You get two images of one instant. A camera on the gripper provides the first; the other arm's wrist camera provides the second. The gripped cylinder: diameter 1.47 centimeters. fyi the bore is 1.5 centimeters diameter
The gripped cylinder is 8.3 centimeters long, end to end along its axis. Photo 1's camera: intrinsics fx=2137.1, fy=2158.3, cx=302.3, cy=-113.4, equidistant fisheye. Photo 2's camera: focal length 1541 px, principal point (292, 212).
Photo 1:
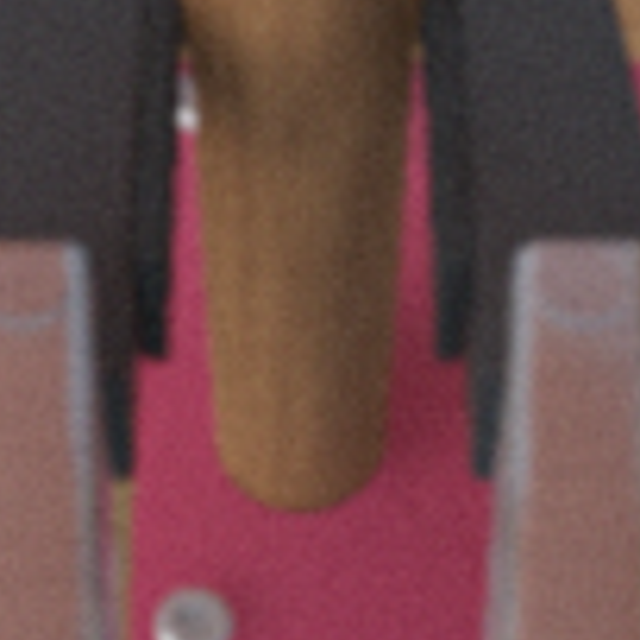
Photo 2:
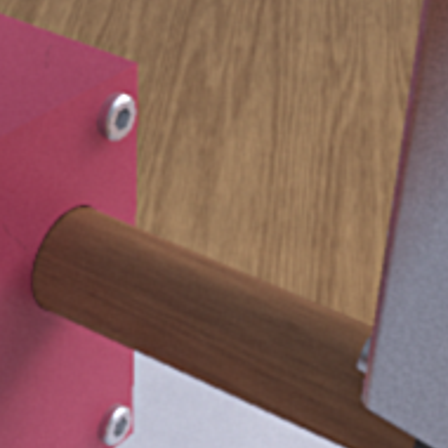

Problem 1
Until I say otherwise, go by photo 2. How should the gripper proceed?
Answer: It's lined up and straight, so slide it straight in.

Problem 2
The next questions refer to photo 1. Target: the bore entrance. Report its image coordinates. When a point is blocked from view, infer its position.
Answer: (301, 433)

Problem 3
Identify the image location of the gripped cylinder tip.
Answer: (301, 432)

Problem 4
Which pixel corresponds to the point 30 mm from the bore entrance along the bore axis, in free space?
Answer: (301, 266)

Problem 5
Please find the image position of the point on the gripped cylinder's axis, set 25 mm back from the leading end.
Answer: (301, 296)

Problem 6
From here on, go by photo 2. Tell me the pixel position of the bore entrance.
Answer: (69, 258)

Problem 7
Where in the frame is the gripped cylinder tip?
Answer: (69, 259)

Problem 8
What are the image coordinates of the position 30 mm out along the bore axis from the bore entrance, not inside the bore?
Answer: (256, 341)

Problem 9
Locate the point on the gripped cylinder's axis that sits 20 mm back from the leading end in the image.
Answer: (191, 313)

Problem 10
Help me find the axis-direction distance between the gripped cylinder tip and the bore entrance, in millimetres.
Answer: 0.2

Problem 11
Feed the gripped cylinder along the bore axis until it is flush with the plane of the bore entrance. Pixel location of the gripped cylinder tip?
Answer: (68, 258)

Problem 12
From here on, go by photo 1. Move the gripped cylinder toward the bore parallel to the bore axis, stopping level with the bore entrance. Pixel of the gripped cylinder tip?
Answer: (301, 433)
